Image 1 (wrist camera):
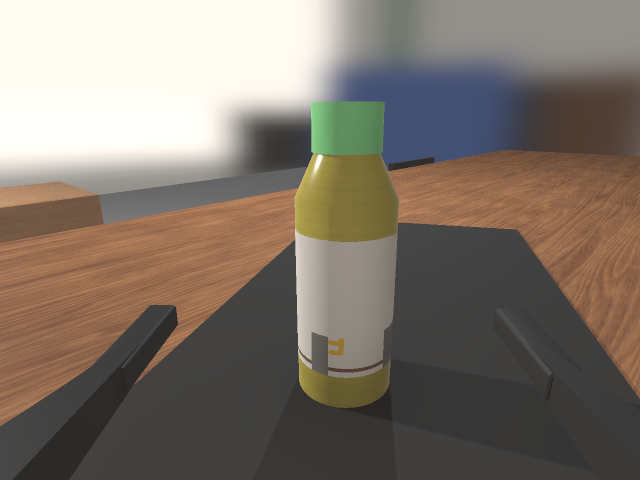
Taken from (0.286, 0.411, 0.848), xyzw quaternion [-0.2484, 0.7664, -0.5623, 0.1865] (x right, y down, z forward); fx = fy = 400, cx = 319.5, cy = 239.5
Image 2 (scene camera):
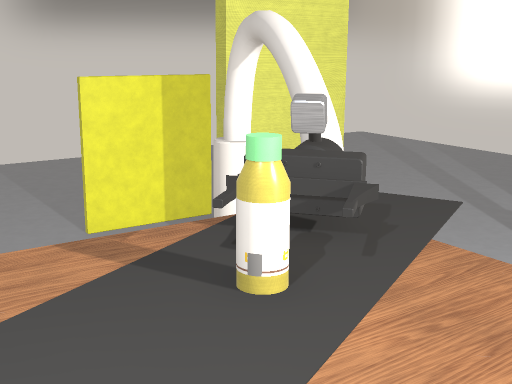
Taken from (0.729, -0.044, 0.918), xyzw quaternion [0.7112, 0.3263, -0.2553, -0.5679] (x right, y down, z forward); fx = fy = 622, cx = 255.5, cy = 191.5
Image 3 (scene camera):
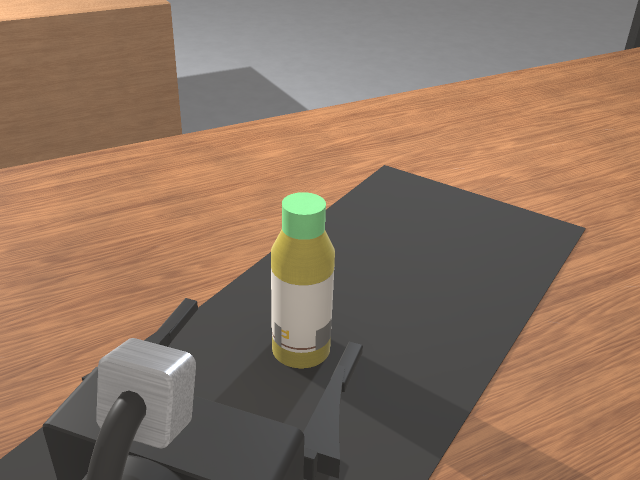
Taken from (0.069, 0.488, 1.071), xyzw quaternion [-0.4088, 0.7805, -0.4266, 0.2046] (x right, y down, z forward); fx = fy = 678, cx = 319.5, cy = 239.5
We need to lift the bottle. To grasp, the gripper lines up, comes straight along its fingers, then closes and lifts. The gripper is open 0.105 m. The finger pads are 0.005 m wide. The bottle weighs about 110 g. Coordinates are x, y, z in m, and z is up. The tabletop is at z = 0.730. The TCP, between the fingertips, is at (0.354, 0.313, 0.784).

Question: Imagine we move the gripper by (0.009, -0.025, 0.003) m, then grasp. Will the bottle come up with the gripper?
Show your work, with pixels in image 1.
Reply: Open fingertips: (217, 277) and (485, 278)
Their height above the table: 0.057 m
Way in: clear.
The fingers overlap it by 0.005 m from their tips.
They only catch its edge, so the first finger pushes it aside.
Answer: No.

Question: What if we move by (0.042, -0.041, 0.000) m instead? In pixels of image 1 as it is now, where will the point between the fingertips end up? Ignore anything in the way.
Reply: (308, 257)

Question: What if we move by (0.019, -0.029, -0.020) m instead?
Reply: (334, 320)

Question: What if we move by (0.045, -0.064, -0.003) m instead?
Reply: (331, 249)

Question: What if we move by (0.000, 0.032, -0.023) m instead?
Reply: (270, 431)

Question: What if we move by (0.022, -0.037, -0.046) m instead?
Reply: (338, 360)

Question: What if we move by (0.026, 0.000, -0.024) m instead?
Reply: (277, 354)

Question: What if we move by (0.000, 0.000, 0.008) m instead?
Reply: (333, 294)

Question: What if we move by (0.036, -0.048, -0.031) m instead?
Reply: (326, 314)
